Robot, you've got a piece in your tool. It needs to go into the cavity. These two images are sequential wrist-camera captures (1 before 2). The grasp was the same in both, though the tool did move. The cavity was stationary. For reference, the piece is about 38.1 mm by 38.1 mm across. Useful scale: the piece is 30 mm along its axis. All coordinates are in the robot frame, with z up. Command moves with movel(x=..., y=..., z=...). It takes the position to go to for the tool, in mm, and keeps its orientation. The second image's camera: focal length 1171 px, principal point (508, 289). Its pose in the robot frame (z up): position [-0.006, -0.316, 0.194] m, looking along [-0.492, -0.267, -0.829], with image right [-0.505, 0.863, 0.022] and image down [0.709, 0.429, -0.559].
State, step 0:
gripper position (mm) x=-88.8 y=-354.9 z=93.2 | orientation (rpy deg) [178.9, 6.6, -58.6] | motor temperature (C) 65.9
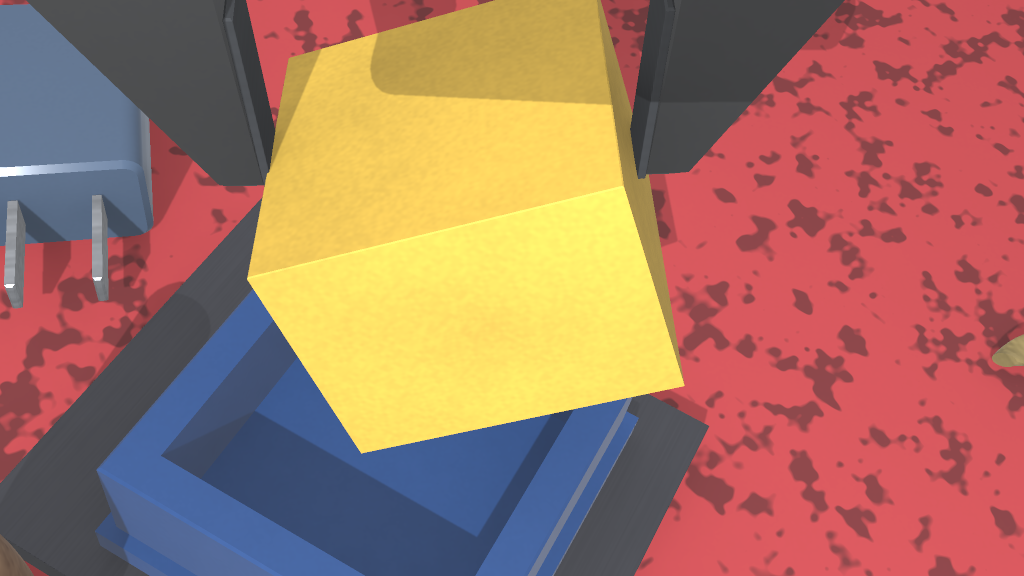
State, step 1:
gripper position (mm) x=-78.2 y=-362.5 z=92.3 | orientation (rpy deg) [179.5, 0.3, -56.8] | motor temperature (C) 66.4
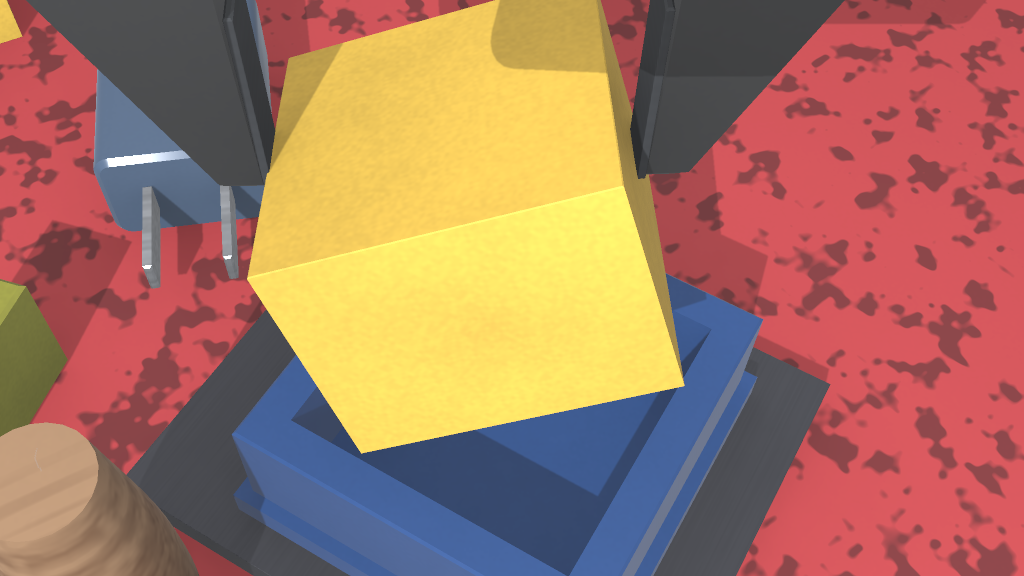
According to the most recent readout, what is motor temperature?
66.4 C

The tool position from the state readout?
x=-78.2 y=-362.5 z=92.3

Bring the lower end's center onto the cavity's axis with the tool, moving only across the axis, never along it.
movel(x=-77.1, y=-362.4, z=92.3)
